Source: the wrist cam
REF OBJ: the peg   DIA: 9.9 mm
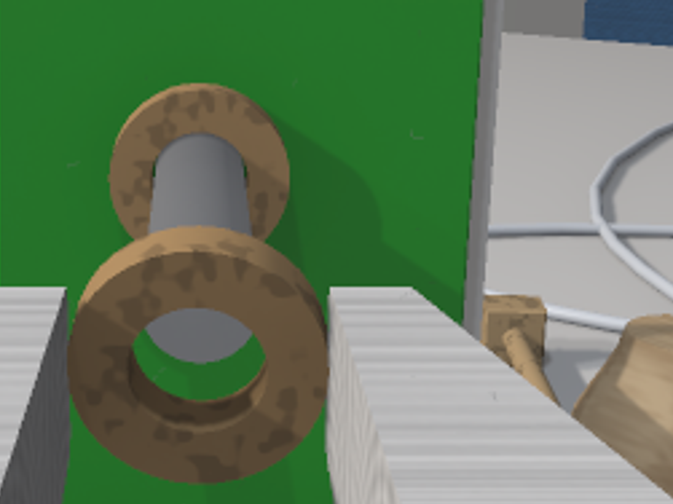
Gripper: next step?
Swing the held ring's tail end 2.8° to the right and 8.7° nearer to the camera, pivoting on its leading end. Then slide it straight on.
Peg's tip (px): (200, 306)
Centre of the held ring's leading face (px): (200, 340)
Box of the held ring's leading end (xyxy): [74, 225, 326, 449]
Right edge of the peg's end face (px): (259, 306)
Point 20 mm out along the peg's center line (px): (200, 392)
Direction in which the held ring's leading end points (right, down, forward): [0.05, -0.39, 0.92]
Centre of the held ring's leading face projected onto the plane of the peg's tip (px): (200, 310)
